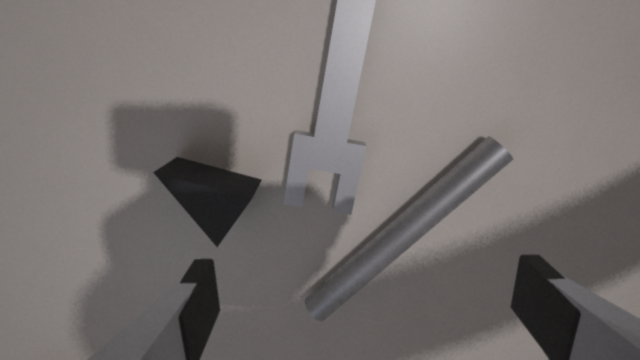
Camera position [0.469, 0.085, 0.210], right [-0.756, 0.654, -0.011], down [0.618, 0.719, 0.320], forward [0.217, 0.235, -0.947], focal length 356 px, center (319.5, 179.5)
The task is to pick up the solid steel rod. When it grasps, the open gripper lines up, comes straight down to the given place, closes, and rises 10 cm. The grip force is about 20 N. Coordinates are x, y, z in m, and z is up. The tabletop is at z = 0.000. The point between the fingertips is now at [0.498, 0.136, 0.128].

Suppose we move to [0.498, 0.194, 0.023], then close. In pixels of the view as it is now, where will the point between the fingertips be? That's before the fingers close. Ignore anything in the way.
[407, 241]

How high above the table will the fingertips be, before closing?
0.023 m

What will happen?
The fingers miss it, and close on air.

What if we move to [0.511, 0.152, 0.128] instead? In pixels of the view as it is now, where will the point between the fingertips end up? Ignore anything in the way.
[363, 346]

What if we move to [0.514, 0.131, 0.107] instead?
[311, 262]
